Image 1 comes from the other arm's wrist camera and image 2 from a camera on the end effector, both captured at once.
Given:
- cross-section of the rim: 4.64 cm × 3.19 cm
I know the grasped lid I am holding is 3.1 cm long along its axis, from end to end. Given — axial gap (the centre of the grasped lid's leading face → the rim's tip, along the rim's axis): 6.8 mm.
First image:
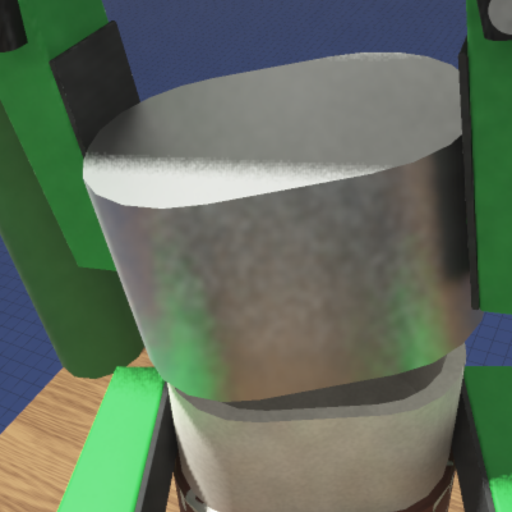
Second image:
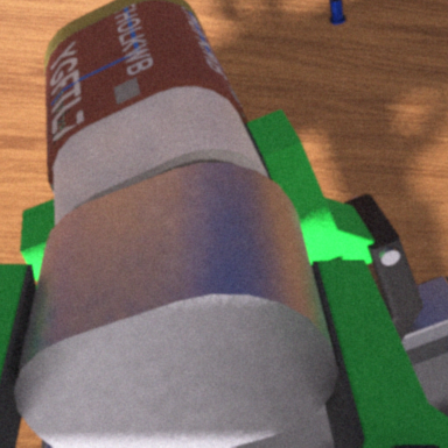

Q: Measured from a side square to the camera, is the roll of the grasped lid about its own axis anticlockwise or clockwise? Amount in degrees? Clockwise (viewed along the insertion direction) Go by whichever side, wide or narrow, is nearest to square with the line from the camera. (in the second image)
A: anticlockwise, 25.1°
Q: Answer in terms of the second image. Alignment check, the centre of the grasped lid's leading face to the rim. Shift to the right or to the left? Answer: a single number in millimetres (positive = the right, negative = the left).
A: 0
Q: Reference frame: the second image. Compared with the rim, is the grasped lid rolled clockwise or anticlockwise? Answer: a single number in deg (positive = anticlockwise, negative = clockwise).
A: 1.9
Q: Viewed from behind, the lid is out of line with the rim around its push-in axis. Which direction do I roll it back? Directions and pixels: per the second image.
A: Clockwise
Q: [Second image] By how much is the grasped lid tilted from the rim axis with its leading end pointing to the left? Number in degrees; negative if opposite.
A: -9.2
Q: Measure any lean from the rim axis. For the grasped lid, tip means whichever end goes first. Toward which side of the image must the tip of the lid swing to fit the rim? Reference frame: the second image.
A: Left
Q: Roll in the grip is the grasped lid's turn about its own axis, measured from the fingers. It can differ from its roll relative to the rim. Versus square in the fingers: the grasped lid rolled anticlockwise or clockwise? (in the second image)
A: anticlockwise
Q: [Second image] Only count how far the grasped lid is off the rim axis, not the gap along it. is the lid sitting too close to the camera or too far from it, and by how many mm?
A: too close to the camera, 1 mm
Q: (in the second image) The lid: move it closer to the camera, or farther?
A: Farther
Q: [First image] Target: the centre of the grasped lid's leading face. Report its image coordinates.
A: (314, 299)
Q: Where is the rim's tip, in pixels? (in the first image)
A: (314, 334)
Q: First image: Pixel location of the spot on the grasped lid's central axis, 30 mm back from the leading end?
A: (279, 122)
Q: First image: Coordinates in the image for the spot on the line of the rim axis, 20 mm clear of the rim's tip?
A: (315, 232)
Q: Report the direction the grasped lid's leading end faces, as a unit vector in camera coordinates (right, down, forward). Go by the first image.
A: [0.15, 0.85, 0.51]
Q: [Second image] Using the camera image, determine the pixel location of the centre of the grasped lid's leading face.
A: (172, 250)
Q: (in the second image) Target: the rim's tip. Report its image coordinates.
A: (167, 228)
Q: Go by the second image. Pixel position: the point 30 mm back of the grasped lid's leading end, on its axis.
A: (173, 387)
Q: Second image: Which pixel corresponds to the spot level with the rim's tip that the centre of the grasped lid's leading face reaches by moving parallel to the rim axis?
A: (166, 226)
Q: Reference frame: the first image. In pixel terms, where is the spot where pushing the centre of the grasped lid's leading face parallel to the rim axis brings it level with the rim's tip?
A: (314, 331)
